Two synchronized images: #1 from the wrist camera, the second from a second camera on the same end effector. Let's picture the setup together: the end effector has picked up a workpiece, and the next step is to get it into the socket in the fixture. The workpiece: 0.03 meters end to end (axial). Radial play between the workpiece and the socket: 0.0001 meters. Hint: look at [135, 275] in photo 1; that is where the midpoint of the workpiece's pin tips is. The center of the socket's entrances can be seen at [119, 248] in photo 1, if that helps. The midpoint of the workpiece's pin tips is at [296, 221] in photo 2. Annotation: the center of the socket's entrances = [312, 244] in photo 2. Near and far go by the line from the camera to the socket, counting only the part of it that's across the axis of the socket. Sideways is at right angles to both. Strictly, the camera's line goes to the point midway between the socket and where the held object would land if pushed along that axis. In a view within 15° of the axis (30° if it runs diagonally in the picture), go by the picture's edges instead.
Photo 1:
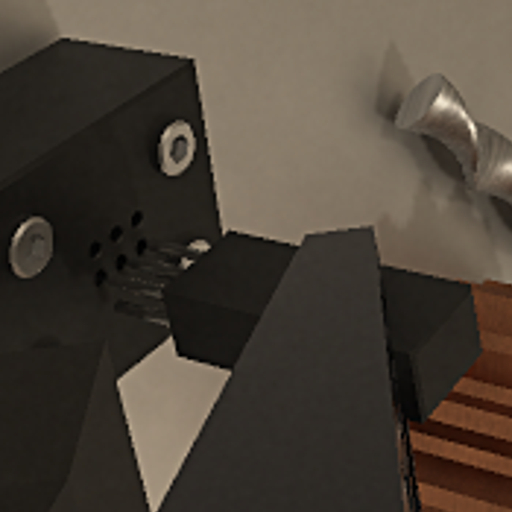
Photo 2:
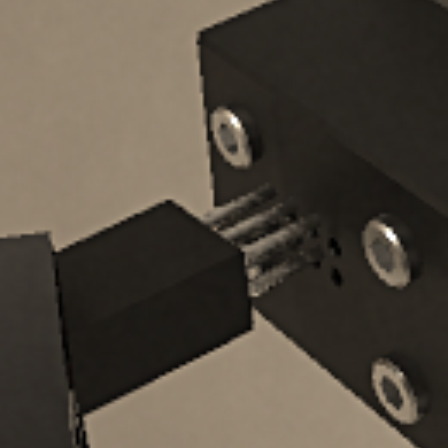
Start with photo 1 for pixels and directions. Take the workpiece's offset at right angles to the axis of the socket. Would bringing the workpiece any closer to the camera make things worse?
No
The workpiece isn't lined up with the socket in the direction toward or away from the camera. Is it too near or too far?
Too far
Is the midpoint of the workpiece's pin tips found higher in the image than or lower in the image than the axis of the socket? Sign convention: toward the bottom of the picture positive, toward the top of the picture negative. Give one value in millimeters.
1.7
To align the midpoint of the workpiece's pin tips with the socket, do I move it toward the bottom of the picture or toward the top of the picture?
up
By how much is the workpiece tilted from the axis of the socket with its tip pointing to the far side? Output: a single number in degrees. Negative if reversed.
0.0
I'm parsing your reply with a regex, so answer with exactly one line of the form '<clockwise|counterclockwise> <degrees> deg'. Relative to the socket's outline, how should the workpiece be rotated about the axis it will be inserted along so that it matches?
clockwise 4.4 deg
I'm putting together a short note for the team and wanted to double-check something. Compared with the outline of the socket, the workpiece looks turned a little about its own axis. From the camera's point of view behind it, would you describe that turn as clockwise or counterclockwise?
Counterclockwise
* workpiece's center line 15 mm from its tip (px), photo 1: [284, 312]
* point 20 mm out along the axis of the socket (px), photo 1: [322, 297]
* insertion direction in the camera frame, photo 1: [-0.85, -0.08, 0.53]
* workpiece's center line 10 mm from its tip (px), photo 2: [173, 281]
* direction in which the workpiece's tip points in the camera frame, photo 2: [0.84, -0.31, 0.44]
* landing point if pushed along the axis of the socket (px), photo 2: [308, 215]
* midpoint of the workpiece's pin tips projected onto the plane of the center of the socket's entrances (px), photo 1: [125, 272]
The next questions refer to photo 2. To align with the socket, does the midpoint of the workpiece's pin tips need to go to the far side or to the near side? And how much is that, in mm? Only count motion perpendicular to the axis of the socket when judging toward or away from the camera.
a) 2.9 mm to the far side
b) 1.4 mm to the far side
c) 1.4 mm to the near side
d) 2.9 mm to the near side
b
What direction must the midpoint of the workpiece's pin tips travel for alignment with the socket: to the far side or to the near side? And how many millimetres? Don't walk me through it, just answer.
1.4 mm to the far side
